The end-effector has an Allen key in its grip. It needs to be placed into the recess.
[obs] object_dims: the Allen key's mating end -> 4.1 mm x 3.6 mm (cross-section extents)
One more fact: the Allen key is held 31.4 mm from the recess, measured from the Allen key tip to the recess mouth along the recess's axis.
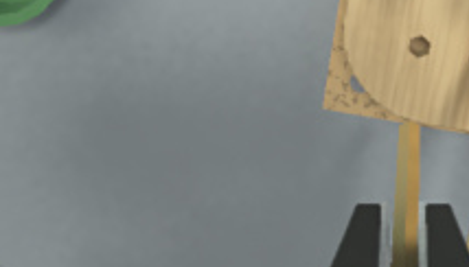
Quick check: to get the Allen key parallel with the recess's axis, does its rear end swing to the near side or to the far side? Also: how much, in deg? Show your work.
Tip at x=409, y=130
30 mm back along its center line: x=405, y=229
If it were straight, that would be at x=405, y=211
The difference has a component of 19.3 px to the far side
At about 6.21 px/mm, that's 19.3 / 6.21 = 3.1 mm
Its rear end leans asin(3.1 / 30) = 6° that way, so its tip points to the near side
Final answer: 6 degrees to the near side
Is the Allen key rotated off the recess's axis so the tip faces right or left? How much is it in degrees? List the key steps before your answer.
Tip at x=409, y=130
30 mm back along its center line: x=405, y=229
If it were straight, that would be at x=405, y=211
The difference has a component of 1.6 px right
At about 7.14 px/mm, that's 1.6 / 7.14 = 0.2 mm
Its rear end leans asin(0.2 / 30) = 0° that way
Final answer: 0 degrees
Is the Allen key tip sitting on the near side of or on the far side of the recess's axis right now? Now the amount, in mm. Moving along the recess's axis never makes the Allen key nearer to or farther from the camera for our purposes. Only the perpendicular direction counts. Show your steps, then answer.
Tip at x=409, y=130, recess at x=419, y=46
Gap along the axis ≈ 31.4 mm
Pushed straight in, it lands at x=412, y=73
Its miss has a component of 27.4 px to the far side
Scale that way ≈ 4.56 px/mm
Offset = 27.4 / 4.56 = 6.0 mm
Final answer: 6.0 mm to the far side
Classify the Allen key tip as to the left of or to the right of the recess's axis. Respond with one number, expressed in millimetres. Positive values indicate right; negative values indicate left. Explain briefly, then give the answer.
Tip at x=409, y=130, recess at x=419, y=46
Gap along the axis ≈ 31.4 mm
Pushed straight in, it lands at x=412, y=73
Its miss has a component of 5.6 px left
Scale that way ≈ 4.78 px/mm
Offset = 5.6 / 4.78 = 1.2 mm
Final answer: -1.2
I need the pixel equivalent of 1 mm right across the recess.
4.8
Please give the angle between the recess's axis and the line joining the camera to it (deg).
16
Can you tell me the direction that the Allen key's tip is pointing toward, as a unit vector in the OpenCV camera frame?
[0.02, -0.37, 0.93]
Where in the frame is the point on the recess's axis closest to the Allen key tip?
x=417, y=98
